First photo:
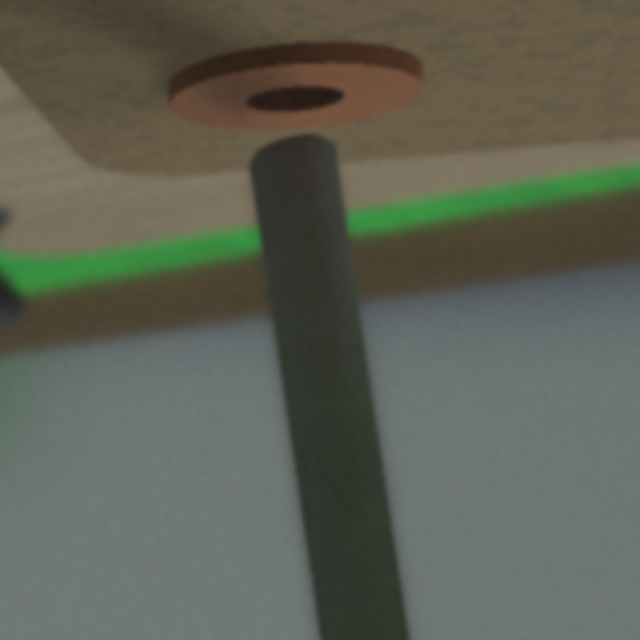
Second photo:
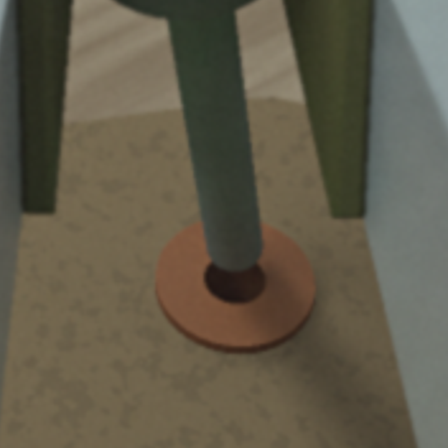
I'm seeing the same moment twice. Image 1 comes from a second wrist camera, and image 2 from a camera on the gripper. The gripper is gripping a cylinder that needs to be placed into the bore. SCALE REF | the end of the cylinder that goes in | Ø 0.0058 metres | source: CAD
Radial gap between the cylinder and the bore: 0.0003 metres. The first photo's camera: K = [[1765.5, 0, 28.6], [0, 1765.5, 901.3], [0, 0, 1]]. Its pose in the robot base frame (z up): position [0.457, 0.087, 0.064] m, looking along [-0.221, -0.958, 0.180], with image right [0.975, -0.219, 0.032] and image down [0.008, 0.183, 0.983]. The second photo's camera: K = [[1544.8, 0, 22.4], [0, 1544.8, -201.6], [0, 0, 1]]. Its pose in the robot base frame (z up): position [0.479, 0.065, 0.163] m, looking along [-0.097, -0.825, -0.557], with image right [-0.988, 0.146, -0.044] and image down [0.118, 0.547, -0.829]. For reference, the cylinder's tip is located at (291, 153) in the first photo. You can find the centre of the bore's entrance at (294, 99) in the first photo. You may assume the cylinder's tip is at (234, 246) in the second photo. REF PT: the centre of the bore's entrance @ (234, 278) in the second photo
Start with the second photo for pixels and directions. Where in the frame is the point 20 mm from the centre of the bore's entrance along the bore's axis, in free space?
(241, 139)

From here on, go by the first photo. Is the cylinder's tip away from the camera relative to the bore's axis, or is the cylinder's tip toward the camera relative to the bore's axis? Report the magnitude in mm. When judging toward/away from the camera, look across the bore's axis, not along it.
1.7 mm away

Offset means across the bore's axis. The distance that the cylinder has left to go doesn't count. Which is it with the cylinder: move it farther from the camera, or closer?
Move it closer to the camera, 1.7 mm.

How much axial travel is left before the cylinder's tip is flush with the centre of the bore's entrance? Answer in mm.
2.9 mm

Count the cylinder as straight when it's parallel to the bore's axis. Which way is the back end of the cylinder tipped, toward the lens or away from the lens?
Toward the lens

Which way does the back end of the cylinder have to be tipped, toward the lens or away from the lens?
Away from the lens

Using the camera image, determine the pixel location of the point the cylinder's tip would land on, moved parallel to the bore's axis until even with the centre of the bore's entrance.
(291, 106)

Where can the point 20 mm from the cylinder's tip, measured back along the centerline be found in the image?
(336, 452)

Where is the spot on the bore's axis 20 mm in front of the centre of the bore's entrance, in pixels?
(296, 420)

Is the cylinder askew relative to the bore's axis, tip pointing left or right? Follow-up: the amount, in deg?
8.0 deg left

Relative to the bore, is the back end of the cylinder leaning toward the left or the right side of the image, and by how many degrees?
Toward the right side, 8.0 degrees

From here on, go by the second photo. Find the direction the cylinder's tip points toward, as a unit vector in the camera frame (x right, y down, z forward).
[0.17, 0.68, 0.71]

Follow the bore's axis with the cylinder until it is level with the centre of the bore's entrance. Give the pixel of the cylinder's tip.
(233, 265)

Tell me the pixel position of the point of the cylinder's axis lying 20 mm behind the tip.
(219, 142)

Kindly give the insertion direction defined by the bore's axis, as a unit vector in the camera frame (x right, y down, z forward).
[0.04, 0.83, 0.56]
